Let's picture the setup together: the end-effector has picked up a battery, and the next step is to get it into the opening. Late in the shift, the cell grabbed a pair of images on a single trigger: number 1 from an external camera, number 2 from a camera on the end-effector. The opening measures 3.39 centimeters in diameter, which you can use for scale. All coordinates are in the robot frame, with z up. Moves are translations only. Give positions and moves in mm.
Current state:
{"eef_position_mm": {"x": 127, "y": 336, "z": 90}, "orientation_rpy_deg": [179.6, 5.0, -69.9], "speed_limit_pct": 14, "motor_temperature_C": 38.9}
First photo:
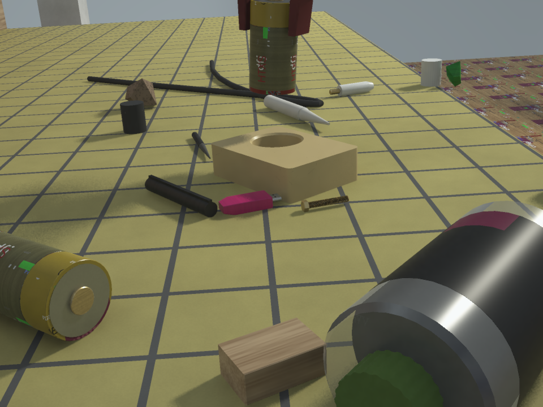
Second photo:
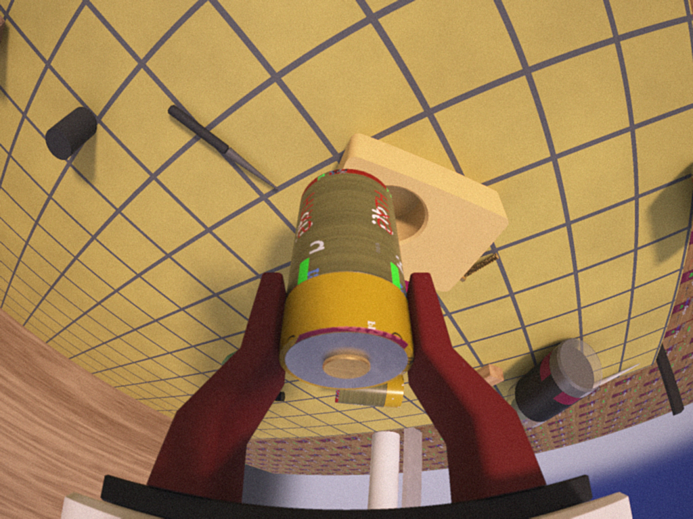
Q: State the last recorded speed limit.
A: 14%
